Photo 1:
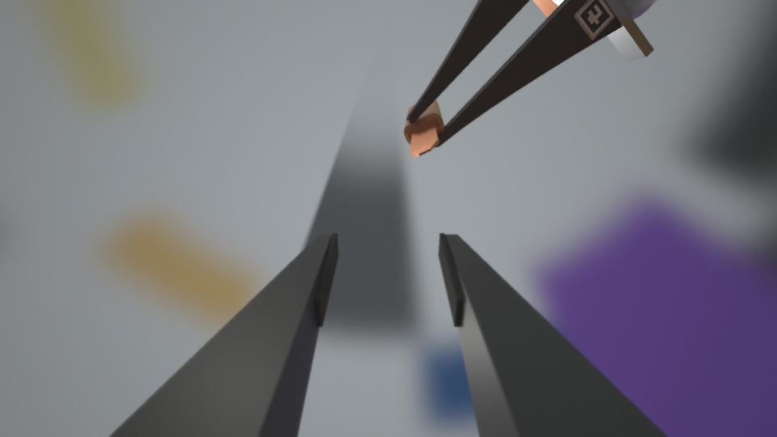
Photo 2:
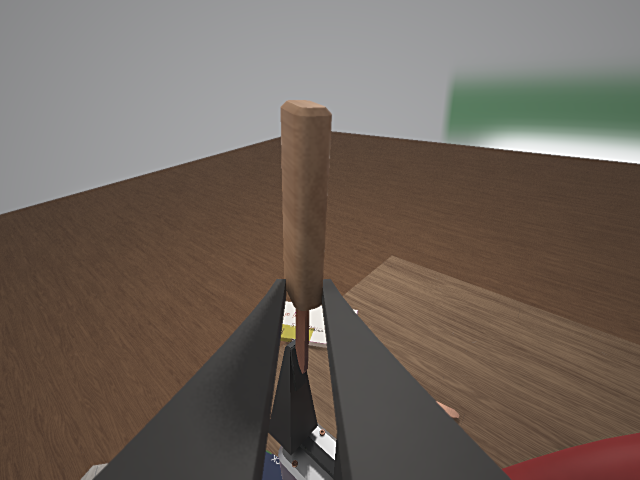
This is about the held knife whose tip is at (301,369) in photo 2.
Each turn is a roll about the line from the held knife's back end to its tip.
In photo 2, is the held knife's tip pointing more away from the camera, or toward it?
away
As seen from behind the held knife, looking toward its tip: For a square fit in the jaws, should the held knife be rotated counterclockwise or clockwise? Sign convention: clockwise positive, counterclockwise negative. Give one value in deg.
19
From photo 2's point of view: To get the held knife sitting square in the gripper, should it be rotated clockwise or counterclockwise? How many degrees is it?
19° clockwise
